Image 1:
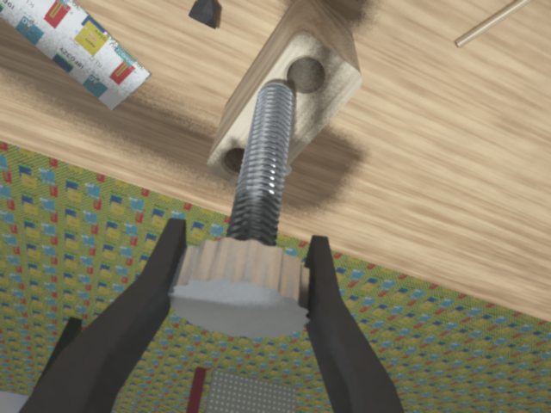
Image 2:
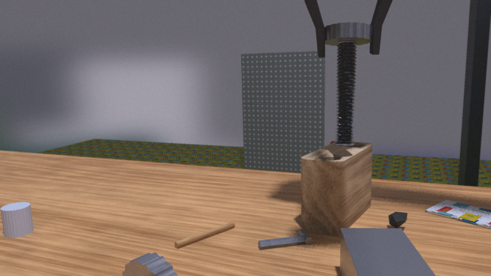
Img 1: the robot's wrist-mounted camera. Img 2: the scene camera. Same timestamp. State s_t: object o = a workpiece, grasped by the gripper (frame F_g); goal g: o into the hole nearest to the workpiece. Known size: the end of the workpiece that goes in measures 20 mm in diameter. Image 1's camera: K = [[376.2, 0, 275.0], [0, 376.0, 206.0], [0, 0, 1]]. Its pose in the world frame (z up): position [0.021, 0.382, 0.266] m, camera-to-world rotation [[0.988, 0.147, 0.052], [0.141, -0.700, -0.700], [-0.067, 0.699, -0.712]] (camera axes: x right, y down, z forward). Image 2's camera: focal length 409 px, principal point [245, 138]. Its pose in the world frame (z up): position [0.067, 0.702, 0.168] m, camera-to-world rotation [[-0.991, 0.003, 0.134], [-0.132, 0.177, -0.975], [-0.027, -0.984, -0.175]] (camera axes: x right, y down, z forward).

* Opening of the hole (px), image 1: [305, 77]
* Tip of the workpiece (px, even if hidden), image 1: [276, 97]
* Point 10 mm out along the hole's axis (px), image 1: [305, 86]
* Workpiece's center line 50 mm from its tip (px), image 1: [264, 166]
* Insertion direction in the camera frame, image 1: [0.07, -0.70, 0.71]
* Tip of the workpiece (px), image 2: [344, 145]
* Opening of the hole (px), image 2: [330, 157]
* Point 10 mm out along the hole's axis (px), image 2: [330, 147]
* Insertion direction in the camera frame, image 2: [0.03, 0.98, 0.18]
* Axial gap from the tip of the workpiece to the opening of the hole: 10.9 mm
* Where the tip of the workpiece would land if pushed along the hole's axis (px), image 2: [344, 155]
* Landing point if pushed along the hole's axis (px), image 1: [277, 87]
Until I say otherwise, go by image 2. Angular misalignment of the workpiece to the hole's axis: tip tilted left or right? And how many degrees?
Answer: Left, 1°
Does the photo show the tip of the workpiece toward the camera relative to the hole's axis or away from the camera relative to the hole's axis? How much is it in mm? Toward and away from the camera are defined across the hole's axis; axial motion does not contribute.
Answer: Away, 9.4 mm
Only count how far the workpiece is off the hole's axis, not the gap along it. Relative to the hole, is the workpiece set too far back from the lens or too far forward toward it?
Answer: Too far back from the lens, 9.4 mm.
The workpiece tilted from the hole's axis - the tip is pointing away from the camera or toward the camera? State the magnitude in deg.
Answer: Toward, 8°
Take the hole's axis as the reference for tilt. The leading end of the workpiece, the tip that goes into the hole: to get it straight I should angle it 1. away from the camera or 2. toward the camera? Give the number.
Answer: 1
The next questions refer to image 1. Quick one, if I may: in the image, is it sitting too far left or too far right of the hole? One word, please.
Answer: left
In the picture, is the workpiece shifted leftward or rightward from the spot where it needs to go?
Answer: It's shifted leftward.
